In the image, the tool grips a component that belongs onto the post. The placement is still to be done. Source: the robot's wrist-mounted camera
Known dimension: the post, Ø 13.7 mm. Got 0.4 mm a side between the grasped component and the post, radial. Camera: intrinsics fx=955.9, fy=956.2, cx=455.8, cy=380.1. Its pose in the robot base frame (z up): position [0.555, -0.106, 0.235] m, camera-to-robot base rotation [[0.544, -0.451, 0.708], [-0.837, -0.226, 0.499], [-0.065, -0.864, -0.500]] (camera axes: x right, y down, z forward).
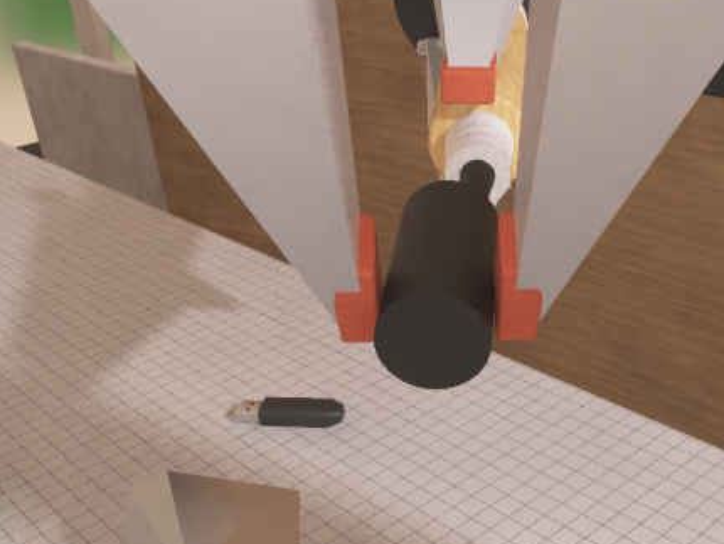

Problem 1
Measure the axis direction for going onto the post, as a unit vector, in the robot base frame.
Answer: [0.86, 0.50, 0.10]

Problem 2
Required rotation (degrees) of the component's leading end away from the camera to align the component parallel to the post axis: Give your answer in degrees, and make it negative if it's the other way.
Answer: +1.2
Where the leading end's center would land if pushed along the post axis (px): (453, 197)
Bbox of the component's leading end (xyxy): [401, 179, 498, 267]
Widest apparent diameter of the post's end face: 23 px
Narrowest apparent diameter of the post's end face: 21 px
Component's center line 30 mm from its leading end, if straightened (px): (439, 319)
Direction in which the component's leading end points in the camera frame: [0.07, -0.61, 0.79]
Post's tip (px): (475, 200)

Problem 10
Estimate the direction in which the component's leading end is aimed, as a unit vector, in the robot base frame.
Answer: [0.87, 0.48, 0.12]
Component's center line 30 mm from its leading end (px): (435, 322)
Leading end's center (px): (450, 224)

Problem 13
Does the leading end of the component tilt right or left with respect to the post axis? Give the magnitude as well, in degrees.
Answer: Right, 0.9 degrees
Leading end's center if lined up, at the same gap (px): (473, 227)
